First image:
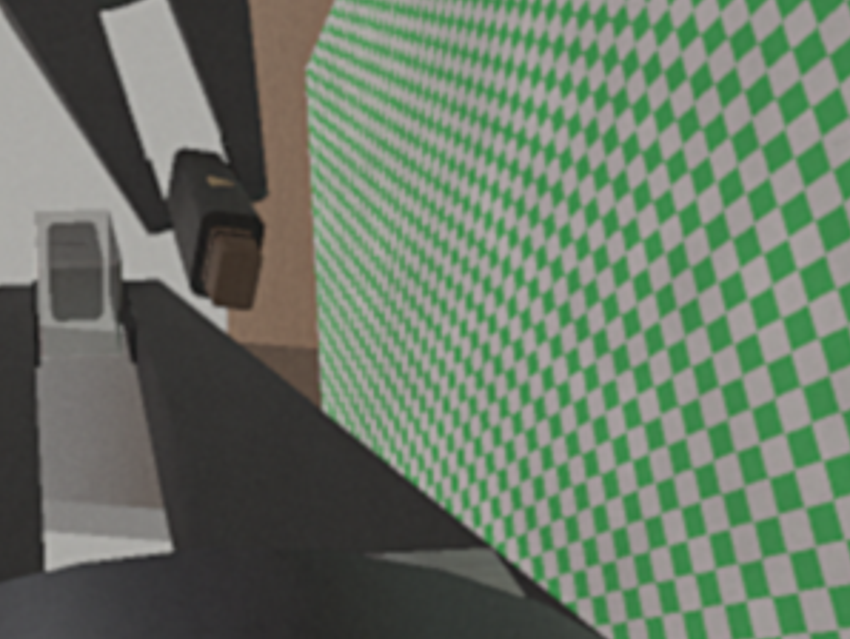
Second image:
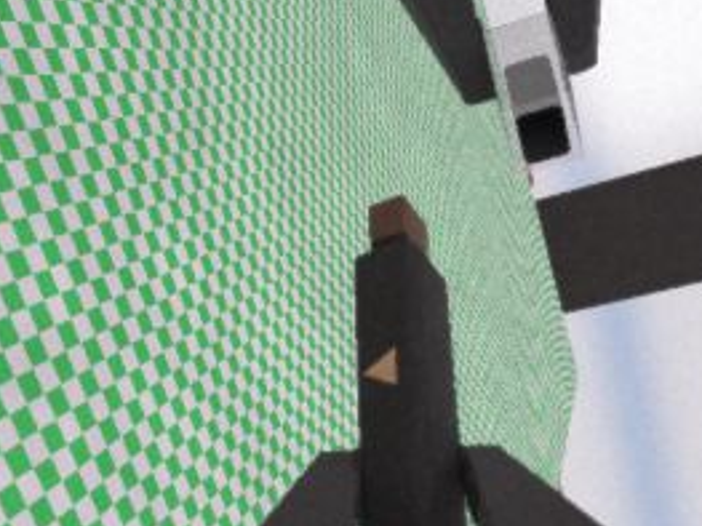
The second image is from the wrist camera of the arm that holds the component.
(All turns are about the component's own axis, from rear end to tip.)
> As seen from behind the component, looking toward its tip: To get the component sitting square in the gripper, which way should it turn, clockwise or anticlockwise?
clockwise

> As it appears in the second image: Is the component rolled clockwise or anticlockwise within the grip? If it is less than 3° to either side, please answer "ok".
anticlockwise

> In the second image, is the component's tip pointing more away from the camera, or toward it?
away

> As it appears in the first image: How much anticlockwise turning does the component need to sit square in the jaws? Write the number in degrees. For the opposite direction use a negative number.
27
